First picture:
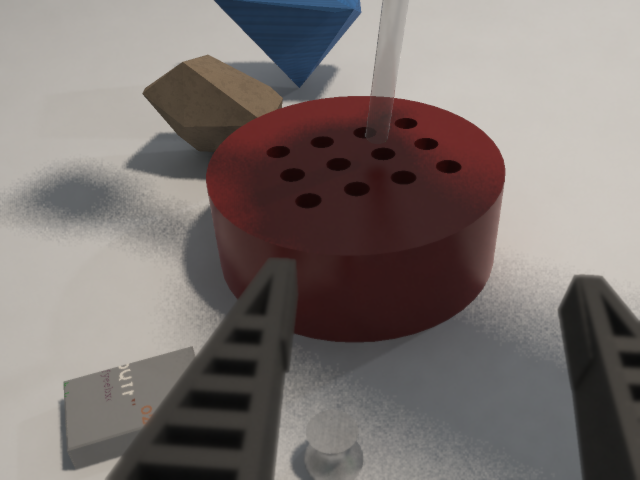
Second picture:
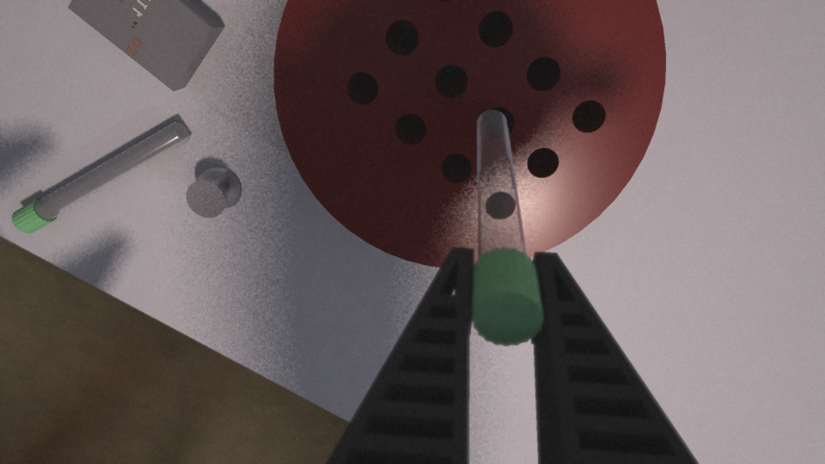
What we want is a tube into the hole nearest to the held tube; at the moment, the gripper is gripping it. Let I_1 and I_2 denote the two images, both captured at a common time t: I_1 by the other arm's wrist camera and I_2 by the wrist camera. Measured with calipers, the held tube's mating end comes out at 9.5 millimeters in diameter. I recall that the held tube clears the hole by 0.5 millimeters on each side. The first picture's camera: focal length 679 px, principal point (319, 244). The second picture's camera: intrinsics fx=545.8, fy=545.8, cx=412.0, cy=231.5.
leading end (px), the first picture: (376, 138)
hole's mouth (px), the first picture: (383, 153)
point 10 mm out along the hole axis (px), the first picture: (383, 133)
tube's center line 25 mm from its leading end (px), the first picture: (383, 85)
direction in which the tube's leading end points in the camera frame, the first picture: [-0.06, 0.72, 0.69]
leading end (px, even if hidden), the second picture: (491, 123)
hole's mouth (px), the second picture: (498, 123)
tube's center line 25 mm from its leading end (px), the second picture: (494, 155)
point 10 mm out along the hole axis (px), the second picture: (500, 130)
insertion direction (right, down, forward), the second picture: [0.07, -0.40, 0.91]
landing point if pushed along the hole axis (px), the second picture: (490, 117)
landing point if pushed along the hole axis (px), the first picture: (376, 155)
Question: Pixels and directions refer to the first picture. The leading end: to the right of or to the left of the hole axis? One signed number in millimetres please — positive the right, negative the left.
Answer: -2.9
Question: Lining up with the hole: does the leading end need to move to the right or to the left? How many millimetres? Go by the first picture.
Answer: 2.9 mm right
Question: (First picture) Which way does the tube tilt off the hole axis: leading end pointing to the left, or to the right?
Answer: left
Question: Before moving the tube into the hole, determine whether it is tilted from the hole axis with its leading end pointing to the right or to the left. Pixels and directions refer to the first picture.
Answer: left
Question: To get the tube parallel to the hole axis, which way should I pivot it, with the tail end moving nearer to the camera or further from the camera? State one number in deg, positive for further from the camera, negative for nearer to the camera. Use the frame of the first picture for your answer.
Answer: +5
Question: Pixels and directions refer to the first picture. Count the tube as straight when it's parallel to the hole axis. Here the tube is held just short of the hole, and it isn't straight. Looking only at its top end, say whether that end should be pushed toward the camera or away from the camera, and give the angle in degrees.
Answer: Away from the camera, 5°
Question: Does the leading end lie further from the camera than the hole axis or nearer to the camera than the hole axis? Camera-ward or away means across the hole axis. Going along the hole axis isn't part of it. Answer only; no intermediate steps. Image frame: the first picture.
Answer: nearer
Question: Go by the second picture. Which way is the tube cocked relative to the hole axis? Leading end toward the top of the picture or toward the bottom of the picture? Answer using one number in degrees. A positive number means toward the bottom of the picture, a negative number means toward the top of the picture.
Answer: -8
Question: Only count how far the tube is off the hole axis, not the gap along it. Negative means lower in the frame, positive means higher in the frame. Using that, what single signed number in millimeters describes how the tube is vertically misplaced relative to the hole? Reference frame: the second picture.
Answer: +1.8 mm
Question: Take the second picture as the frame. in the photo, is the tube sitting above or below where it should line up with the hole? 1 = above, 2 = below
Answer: 1
